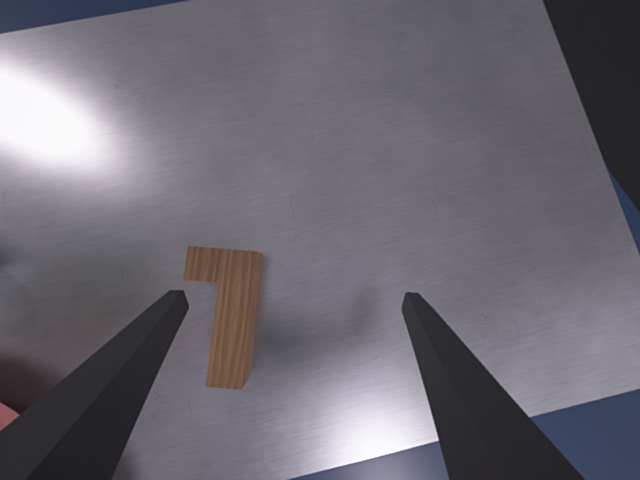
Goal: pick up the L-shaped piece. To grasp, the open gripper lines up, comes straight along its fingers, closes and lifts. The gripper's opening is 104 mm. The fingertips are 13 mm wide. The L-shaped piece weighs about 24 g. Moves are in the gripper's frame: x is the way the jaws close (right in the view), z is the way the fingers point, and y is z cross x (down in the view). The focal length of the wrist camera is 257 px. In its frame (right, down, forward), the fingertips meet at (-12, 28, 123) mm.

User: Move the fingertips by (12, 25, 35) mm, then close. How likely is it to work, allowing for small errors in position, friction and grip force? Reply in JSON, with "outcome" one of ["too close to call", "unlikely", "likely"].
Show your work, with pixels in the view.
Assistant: Open fingertips: (238, 286) and (399, 287)
Their height above the table: 8 mm
Way in: a finger hits the L-shaped piece at (225, 313).
Answer: {"outcome": "unlikely"}
